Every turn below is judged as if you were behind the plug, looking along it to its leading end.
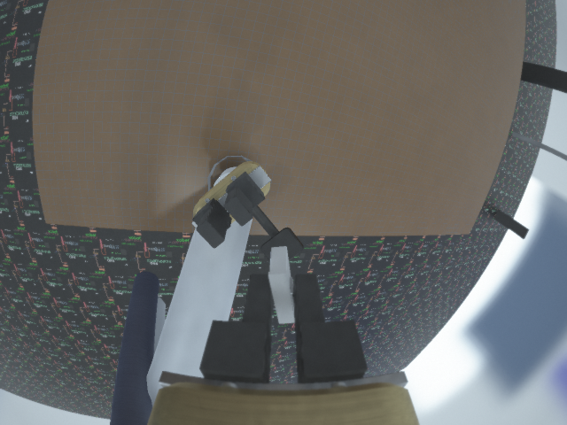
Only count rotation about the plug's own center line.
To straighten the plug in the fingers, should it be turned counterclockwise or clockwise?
clockwise
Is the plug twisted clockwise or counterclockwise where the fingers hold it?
counterclockwise
